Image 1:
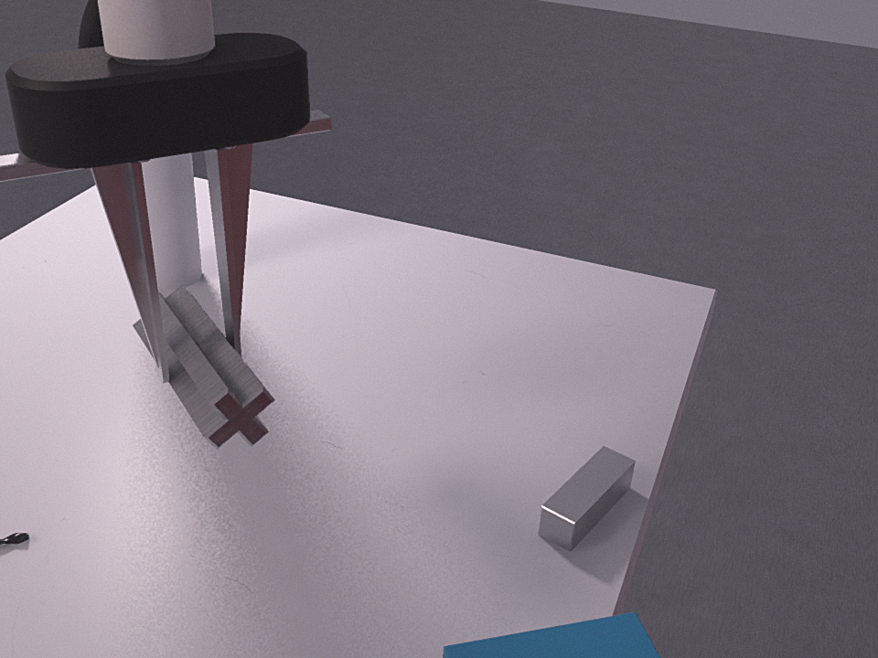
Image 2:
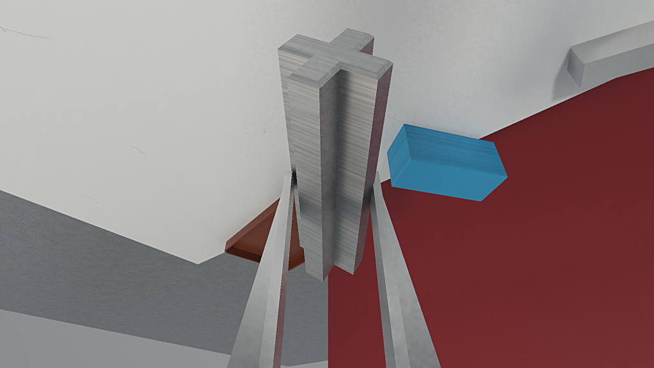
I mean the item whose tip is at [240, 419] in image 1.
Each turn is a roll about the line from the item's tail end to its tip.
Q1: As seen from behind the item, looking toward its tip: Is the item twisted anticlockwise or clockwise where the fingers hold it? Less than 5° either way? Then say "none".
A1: Clockwise
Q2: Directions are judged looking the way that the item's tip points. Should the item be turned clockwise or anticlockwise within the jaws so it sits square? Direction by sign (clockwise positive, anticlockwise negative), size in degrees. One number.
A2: -30.7
